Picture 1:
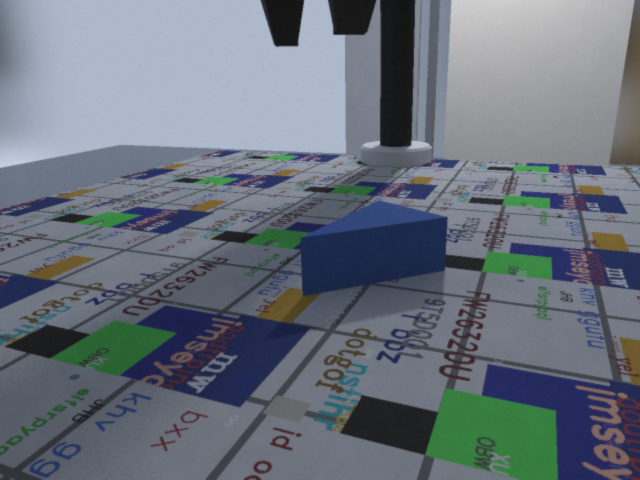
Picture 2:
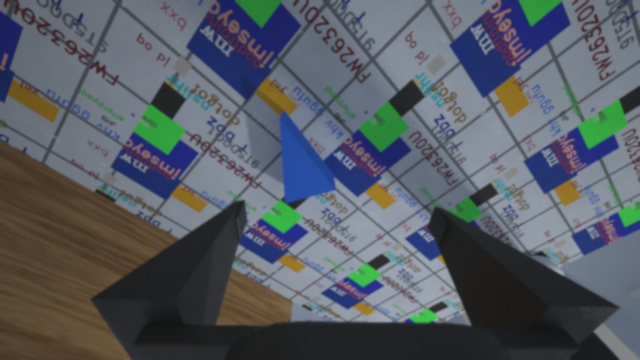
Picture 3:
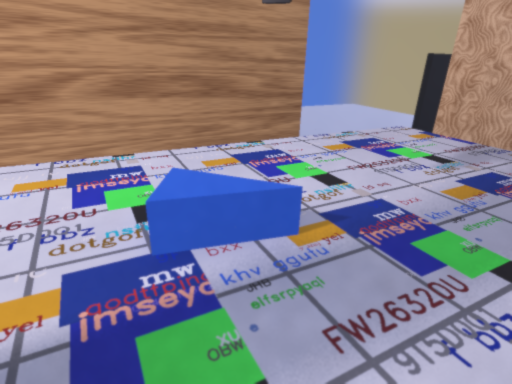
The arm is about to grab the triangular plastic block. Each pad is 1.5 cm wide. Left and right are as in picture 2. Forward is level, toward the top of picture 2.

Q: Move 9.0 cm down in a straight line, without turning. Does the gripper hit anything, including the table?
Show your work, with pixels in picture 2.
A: Path of the gripper's tip: (340, 213) to (330, 150)
Height above the table: 12.8 cm to 3.8 cm
Nothing is in the way.
Answer: No.
